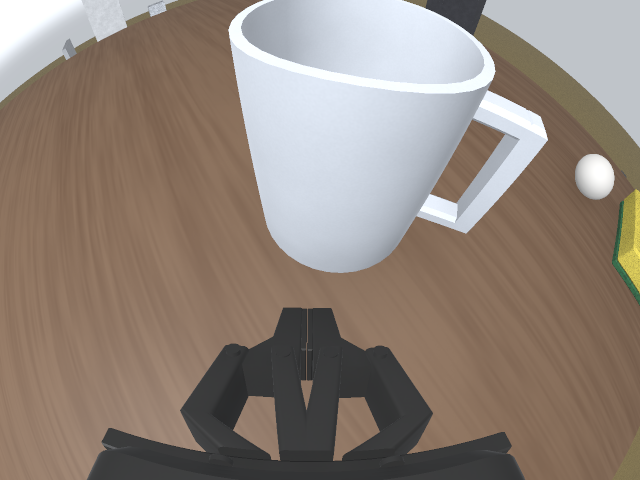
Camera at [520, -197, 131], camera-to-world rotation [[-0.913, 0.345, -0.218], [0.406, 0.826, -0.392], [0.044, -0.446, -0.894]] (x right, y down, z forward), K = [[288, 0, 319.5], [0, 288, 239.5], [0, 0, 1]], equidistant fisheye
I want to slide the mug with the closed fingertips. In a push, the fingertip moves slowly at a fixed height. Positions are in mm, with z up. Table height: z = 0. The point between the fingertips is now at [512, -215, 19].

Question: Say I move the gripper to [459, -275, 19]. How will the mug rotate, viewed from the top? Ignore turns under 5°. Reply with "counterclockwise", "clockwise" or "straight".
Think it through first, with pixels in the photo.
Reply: The push goes from [307, 323] to [357, 171].
In the photo, it goes mostly up.
The center of mass is at [360, 152]. Projected to the push's height, it's at [352, 187].
The push's line passes through the center of mass.
Pushing up, through the center of mass, slides it with almost no turn.
Answer: straight
